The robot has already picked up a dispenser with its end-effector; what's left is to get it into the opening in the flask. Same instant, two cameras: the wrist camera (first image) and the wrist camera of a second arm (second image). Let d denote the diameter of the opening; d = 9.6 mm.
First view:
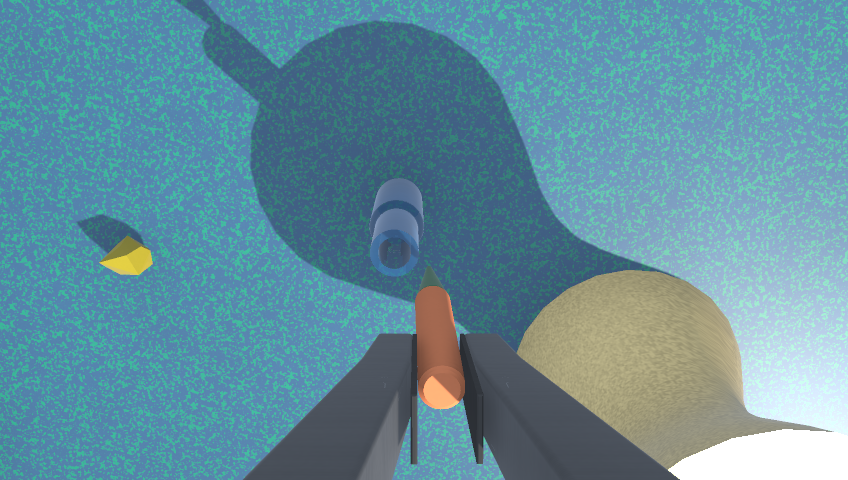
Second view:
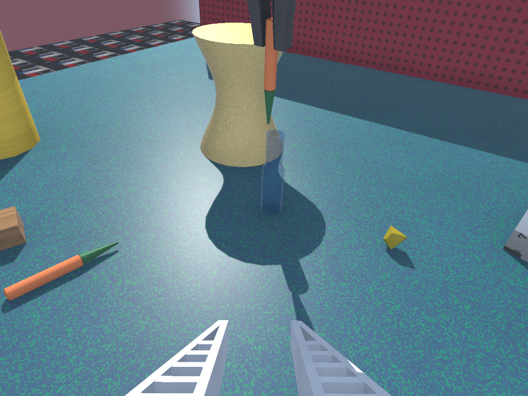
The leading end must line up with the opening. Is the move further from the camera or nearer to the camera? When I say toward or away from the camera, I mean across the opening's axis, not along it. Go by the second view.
nearer
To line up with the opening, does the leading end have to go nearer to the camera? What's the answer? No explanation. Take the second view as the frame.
yes
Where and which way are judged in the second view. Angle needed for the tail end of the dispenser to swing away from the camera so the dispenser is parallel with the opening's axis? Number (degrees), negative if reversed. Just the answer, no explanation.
-0.2
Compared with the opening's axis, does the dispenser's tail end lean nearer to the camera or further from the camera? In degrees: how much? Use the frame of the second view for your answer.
further, 0.2°
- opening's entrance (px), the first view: (394, 253)
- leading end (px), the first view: (429, 268)
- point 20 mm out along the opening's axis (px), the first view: (392, 274)
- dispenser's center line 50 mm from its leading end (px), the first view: (436, 336)
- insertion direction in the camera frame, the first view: [-0.02, -0.26, 0.97]
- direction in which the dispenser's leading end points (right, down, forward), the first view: [-0.02, -0.26, 0.97]
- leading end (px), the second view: (268, 123)
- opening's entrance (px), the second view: (275, 133)
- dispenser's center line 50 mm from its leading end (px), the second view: (271, 58)
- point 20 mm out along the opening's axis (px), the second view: (277, 108)
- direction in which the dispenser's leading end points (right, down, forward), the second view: [-0.03, 0.80, 0.59]
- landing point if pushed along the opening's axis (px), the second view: (268, 128)
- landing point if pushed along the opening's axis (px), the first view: (428, 265)
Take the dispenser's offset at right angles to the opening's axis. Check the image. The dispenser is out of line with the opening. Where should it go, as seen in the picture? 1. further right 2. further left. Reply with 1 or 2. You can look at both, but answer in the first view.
2
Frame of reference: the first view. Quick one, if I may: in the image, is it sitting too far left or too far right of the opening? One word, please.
right
